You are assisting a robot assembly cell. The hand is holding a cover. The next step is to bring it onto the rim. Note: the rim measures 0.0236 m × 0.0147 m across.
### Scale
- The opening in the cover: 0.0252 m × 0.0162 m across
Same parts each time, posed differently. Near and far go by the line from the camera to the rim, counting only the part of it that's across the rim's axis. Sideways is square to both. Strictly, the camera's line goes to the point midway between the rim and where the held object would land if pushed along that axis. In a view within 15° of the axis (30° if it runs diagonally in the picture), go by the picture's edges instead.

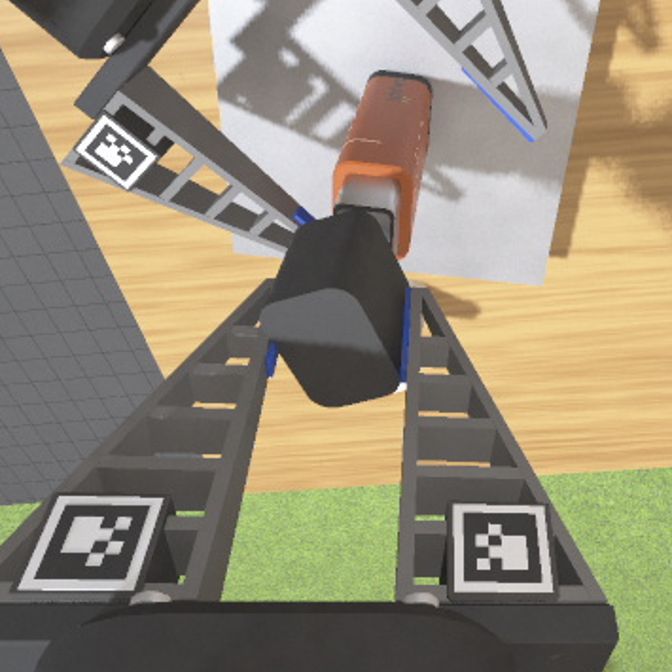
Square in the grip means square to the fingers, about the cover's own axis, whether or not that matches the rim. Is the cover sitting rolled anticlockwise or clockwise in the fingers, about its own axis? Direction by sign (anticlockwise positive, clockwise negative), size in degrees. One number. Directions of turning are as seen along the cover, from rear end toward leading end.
+25

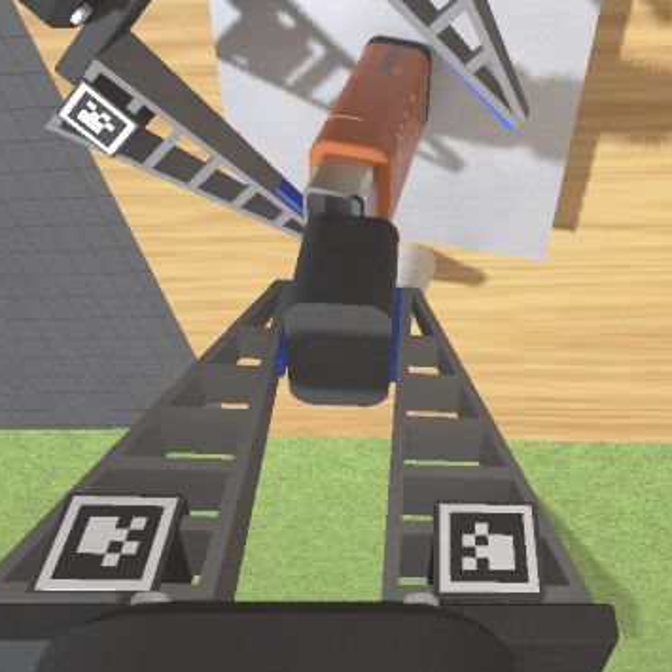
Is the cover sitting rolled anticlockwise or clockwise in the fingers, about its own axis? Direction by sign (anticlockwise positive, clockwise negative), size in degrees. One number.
0

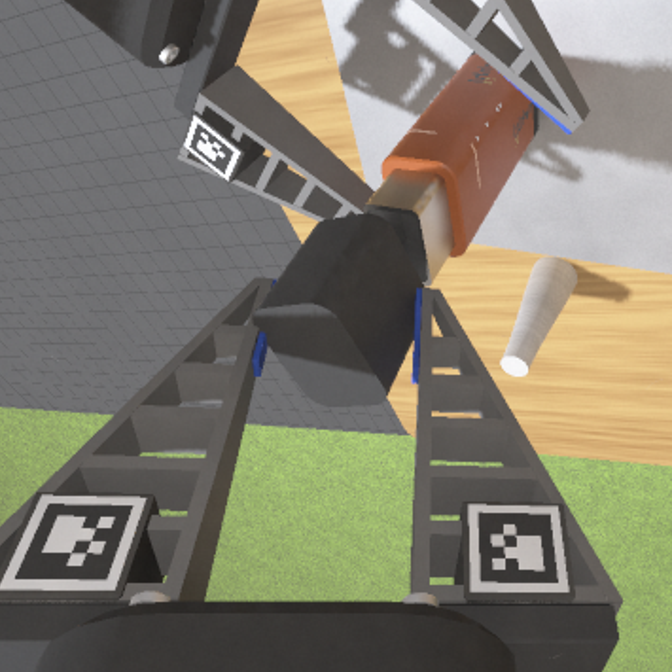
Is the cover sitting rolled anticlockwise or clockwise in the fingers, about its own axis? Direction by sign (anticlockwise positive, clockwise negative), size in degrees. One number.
+29

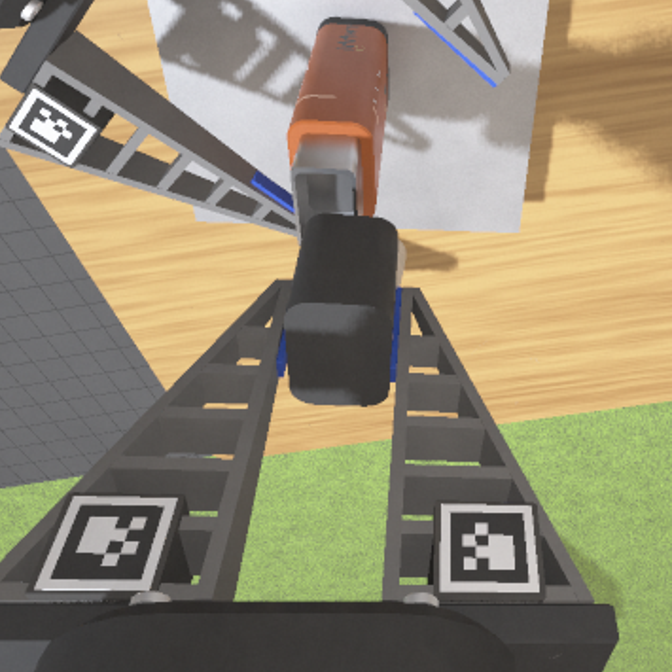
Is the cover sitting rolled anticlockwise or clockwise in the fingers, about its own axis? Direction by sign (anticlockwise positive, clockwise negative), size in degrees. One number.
0

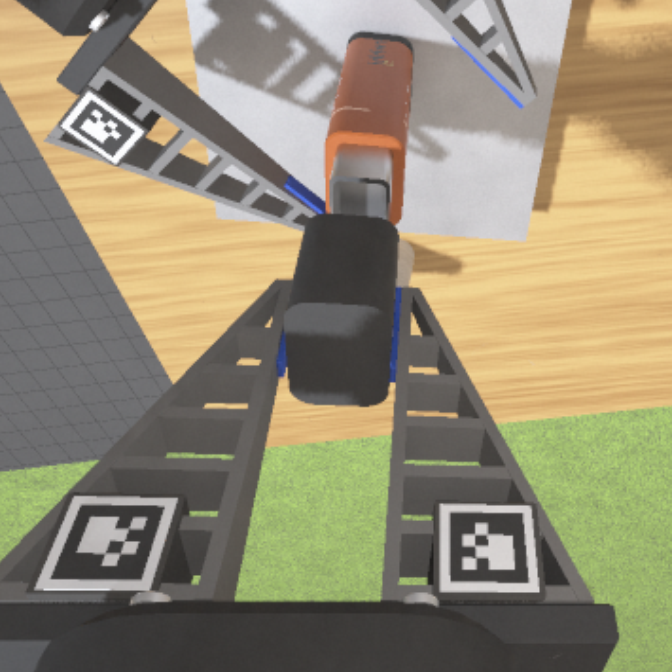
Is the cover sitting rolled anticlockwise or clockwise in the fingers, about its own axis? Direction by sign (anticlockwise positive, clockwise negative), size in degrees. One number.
0

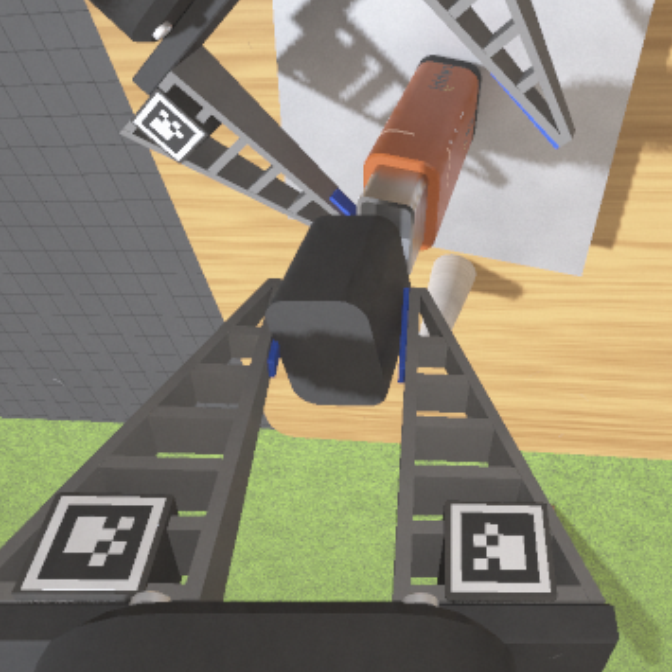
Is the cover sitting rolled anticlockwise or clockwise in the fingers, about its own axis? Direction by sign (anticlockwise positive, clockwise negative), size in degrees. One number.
+12

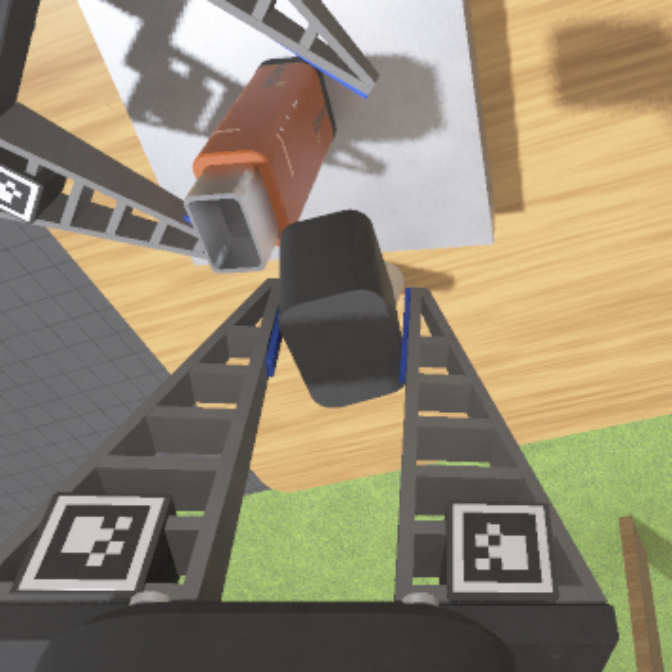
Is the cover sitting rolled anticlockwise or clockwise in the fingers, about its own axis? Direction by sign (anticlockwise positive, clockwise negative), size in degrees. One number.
+16

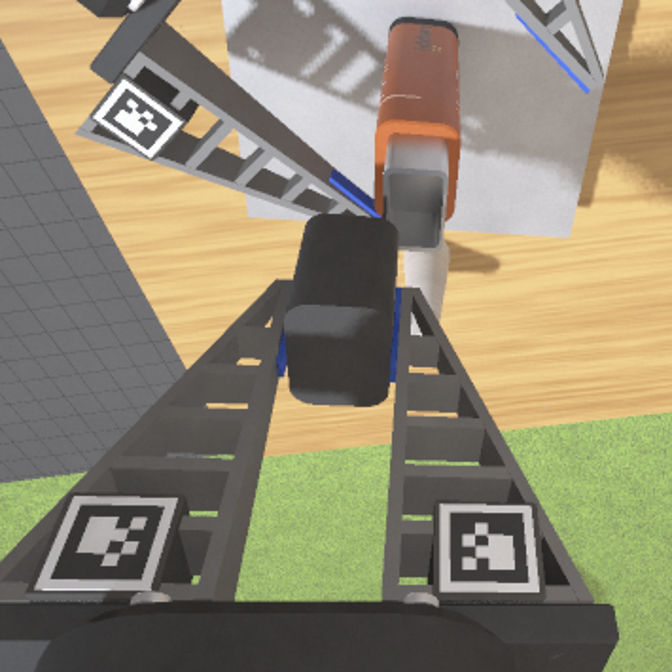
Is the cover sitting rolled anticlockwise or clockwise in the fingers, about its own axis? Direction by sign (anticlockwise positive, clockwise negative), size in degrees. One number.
0
